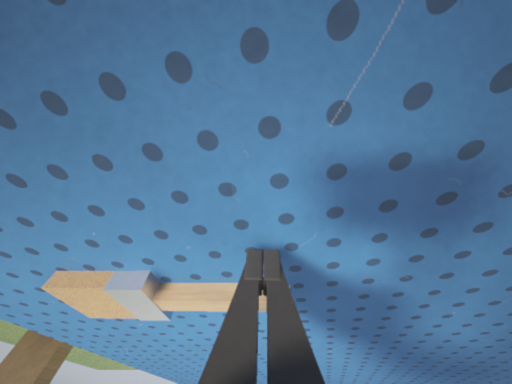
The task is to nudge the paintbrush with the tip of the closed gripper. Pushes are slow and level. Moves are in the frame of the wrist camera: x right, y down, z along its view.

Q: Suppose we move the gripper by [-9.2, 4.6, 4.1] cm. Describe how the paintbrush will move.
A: It slides along with almost no turn.

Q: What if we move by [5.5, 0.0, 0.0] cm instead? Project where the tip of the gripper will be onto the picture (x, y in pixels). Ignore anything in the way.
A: [361, 258]

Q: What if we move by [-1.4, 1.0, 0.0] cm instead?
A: [238, 277]
